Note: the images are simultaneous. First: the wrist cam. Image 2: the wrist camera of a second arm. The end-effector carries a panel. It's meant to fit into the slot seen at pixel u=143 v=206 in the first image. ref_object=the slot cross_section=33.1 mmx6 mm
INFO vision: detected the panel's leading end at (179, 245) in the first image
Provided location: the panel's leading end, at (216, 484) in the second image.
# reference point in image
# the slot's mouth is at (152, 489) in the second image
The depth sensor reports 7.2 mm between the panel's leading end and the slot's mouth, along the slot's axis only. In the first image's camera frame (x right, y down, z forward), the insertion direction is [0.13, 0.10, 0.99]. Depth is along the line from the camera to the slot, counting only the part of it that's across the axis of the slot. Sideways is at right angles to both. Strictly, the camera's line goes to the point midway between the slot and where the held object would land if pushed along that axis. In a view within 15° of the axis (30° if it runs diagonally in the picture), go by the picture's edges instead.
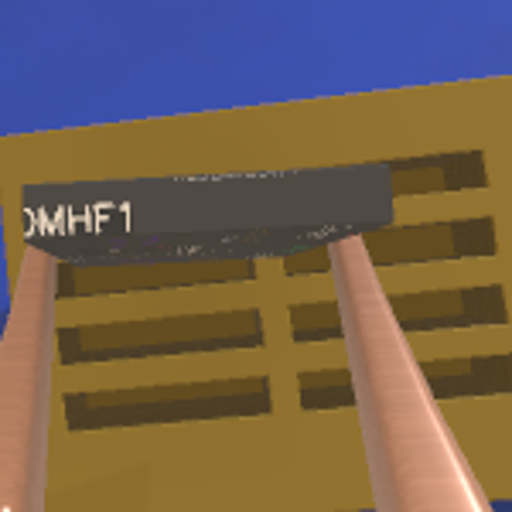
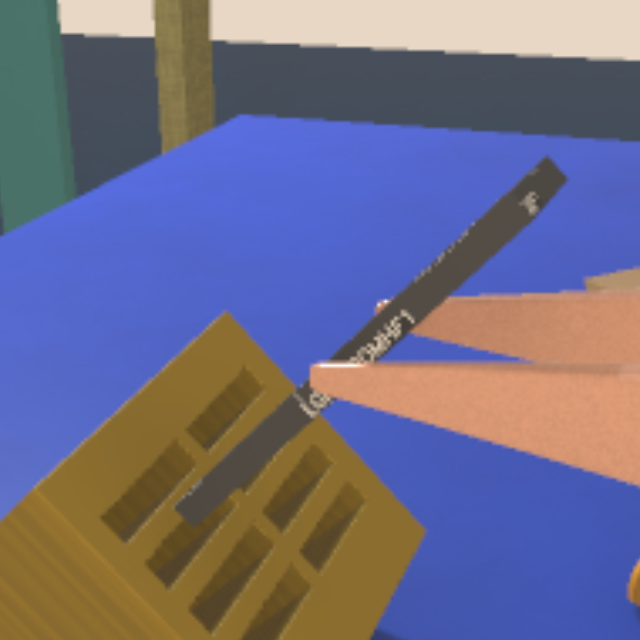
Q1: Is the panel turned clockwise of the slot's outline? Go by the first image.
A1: Yes.
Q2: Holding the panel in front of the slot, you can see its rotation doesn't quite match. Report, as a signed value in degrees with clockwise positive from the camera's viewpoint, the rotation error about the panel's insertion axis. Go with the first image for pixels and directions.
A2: +3 degrees
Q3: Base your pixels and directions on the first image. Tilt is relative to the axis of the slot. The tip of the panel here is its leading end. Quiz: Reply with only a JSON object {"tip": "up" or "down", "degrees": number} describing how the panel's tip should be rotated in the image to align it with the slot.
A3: {"tip": "up", "degrees": 2}
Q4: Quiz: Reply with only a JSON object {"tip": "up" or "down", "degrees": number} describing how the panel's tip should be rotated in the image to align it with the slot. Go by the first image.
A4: {"tip": "up", "degrees": 2}
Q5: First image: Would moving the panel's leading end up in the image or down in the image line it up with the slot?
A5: up
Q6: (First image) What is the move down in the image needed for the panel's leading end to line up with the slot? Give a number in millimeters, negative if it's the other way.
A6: -6.6
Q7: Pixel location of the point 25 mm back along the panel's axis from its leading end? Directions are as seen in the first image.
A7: (185, 236)
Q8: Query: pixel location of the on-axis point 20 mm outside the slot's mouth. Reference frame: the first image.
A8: (135, 199)
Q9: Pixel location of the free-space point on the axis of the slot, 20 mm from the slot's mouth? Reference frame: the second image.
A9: (224, 425)
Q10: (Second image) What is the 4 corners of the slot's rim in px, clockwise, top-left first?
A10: (177, 439), (199, 462), (126, 544), (101, 518)
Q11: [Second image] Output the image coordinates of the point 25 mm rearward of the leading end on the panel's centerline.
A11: (310, 397)
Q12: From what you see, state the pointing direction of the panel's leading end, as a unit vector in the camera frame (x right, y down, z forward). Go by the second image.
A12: [-0.64, 0.52, 0.56]
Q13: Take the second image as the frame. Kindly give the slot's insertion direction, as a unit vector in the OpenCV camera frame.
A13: [-0.64, 0.47, 0.60]
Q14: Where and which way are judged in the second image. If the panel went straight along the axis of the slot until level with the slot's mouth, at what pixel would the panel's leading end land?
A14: (191, 505)
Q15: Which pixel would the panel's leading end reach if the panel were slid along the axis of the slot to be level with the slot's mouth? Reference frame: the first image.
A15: (180, 246)
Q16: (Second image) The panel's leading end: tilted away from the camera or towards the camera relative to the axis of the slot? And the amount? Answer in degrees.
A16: towards, 3°
